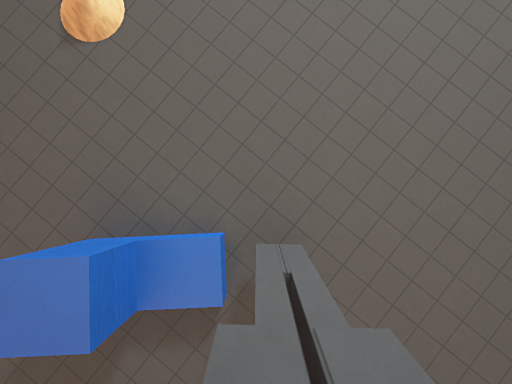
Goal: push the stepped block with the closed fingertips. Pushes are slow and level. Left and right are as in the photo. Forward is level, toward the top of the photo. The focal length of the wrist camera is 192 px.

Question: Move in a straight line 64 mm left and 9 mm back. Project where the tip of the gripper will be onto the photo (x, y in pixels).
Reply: (179, 268)

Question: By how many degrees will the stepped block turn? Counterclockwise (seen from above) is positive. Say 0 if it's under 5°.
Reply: 0

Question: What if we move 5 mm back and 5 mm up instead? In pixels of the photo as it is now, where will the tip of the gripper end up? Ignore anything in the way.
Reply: (279, 265)
